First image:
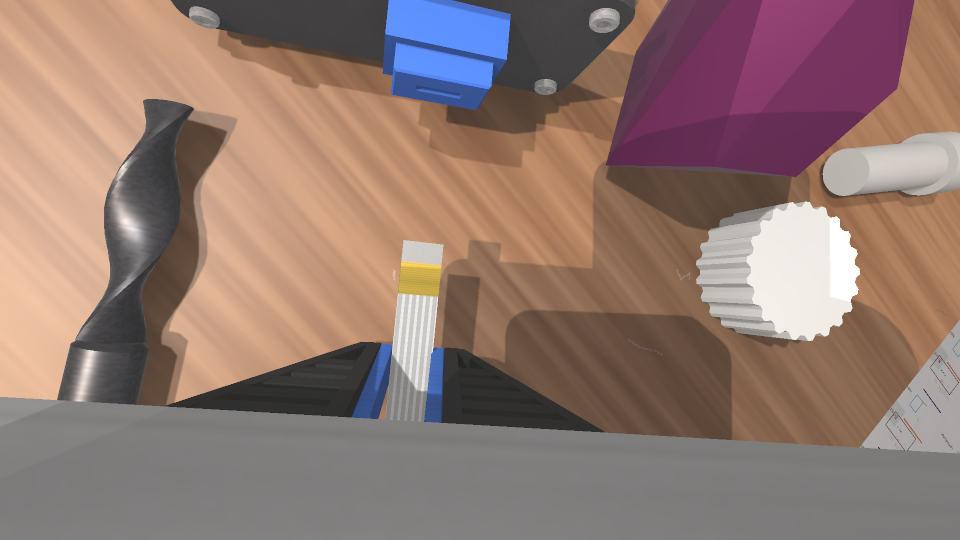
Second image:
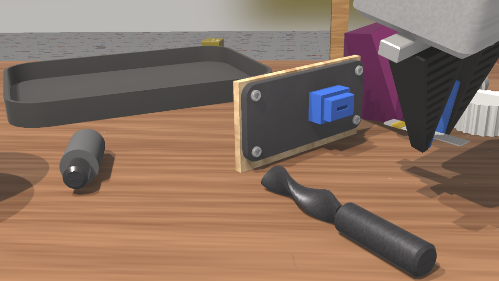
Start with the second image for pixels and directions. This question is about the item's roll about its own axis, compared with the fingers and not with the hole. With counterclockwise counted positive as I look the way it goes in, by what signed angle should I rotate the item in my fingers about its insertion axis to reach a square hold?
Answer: 8.5°

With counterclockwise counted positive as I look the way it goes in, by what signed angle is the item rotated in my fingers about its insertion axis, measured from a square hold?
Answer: -8.5°

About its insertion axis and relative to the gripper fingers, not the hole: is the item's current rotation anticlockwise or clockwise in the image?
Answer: clockwise
